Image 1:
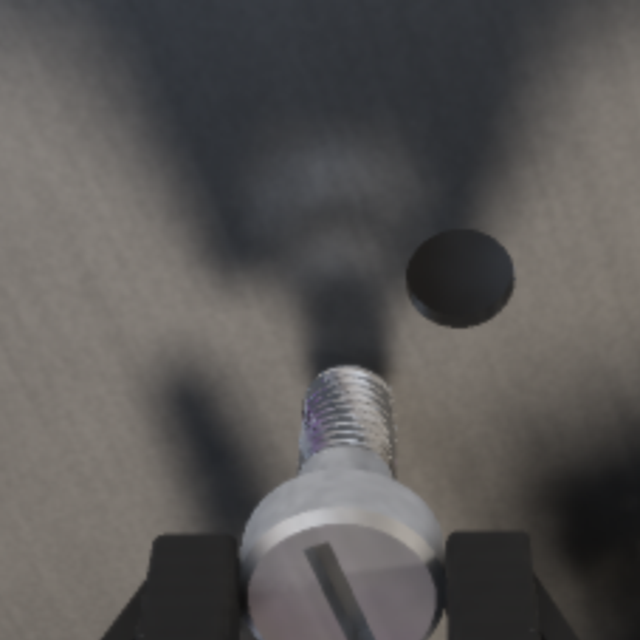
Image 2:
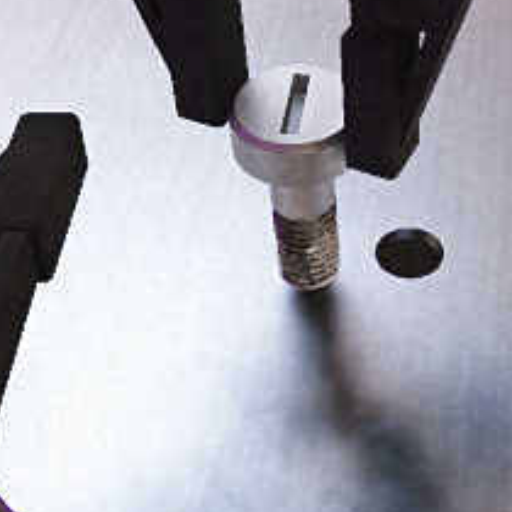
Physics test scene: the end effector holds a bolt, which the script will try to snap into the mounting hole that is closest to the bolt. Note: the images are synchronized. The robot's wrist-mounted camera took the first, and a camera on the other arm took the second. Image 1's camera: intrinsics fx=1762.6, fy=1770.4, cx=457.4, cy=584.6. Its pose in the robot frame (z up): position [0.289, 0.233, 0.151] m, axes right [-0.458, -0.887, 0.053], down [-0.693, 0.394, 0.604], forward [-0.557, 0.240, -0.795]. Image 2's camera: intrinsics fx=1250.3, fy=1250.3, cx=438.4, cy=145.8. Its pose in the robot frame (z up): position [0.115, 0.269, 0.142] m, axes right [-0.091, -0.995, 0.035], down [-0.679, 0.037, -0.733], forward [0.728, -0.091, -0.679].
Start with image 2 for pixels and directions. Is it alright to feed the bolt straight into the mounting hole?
Not yet. Shift the bolt 0.0129 m right and 0.0049 m away from the camera. Then guide it straight in.
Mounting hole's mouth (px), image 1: (460, 279)
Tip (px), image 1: (349, 404)
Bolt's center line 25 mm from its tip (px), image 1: (342, 583)
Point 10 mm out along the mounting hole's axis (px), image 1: (467, 339)
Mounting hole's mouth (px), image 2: (409, 252)
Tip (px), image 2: (309, 267)
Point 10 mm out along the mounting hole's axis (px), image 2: (410, 198)
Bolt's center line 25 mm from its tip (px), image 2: (296, 116)
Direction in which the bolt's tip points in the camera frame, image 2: [-0.01, 0.74, 0.67]
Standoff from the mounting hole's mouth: 0.0030 m
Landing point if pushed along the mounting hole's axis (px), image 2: (309, 282)
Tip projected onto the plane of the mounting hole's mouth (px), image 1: (349, 386)
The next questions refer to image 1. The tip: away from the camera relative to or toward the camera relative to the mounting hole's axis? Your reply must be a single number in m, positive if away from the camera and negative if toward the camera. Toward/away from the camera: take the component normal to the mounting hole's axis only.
0.0096
